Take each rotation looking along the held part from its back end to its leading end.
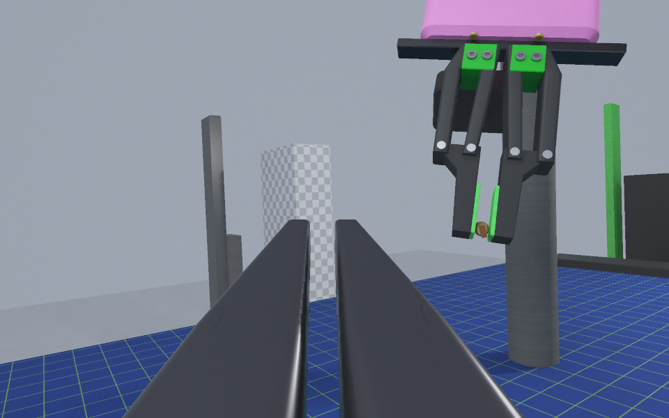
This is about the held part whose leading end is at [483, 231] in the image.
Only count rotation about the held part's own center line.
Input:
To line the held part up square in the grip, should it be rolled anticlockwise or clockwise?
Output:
anticlockwise
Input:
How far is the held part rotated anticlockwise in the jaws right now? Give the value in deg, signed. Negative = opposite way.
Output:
-19
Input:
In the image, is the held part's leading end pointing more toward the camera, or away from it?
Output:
toward
